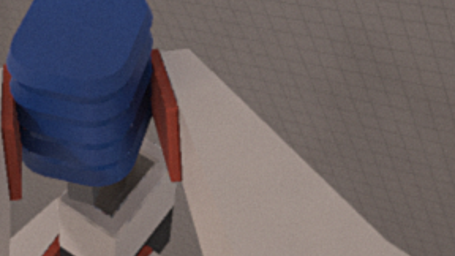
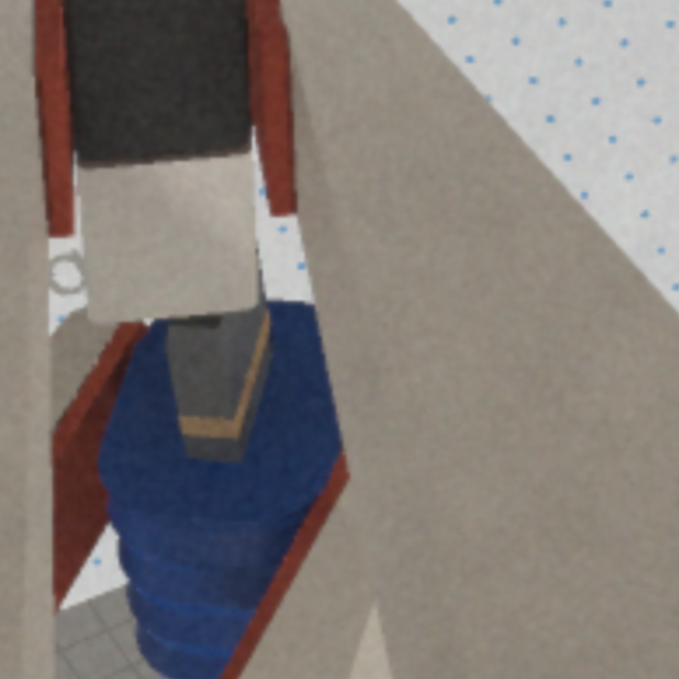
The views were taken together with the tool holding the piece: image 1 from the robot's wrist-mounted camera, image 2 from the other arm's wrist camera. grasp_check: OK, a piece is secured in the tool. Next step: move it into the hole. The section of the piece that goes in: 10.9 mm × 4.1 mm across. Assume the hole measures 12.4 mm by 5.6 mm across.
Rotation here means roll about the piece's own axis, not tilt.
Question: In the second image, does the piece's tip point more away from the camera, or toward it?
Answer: toward

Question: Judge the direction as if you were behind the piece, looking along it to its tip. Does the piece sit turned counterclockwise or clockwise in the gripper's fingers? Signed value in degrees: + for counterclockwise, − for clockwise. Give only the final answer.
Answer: -23.4

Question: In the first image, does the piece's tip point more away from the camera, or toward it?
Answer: away

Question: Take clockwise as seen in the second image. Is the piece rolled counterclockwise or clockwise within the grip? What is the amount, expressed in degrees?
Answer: 23.4° counterclockwise
